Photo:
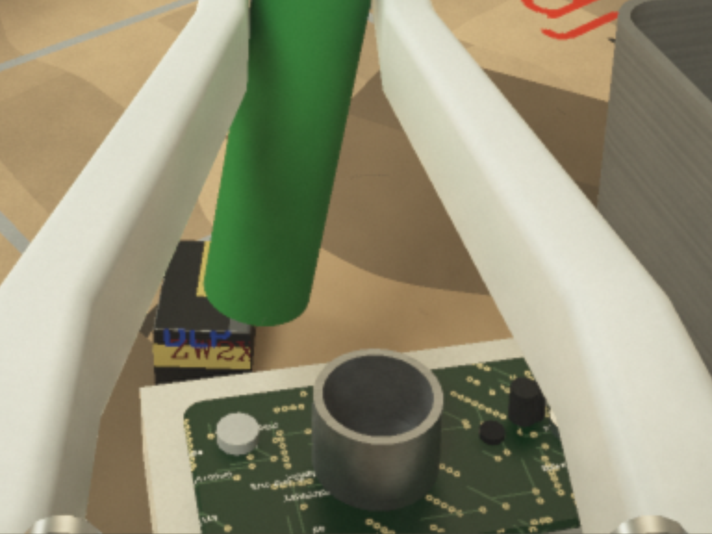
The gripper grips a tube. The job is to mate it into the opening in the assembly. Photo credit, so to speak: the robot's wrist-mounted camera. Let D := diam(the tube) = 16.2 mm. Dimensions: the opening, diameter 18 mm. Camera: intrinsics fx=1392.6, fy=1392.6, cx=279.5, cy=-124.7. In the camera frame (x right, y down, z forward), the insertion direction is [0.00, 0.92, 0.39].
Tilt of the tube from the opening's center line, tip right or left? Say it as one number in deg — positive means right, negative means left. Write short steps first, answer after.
Tip at (256, 288)
30 mm back along its center line: (288, 120)
If it were straight, that would be at (255, 118)
The difference has a component of 33.0 px right
At about 7.04 px/mm, that's 33.0 / 7.04 = 4.7 mm
Its back end leans asin(4.7 / 30) = 9° that way, so its tip points left
Final answer: -9
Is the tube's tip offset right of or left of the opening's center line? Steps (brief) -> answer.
Tip at (256, 288), opening at (377, 394)
Gap along the axis ≈ 26.6 mm
Pushed straight in, it lands at (257, 424)
Its miss has a component of 119.7 px left
Scale that way ≈ 6.26 px/mm
Offset = 119.7 / 6.26 = 19.1 mm
Final answer: left
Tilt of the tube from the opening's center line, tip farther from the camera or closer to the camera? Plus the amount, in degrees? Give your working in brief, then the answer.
If it were straight, the tube would be seen about 50° from end-on
It's seen about 51° from end-on
Its back end leans 51 - 50 = 1° farther from the camera, so its tip points closer to the camera
Final answer: closer, 1 deg
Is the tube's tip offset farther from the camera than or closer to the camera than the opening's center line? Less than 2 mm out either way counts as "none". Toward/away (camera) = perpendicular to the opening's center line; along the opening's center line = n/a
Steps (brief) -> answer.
Tip at (256, 288), opening at (377, 394)
Gap along the axis ≈ 26.6 mm
Pushed straight in, it lands at (257, 424)
Its miss has a component of 32.9 px closer to the camera
Scale that way ≈ 4.66 px/mm
Offset = 32.9 / 4.66 = 7.1 mm
Final answer: closer
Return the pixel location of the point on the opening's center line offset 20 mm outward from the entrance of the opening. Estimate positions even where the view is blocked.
(381, 295)
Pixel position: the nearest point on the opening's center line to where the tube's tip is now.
(382, 261)
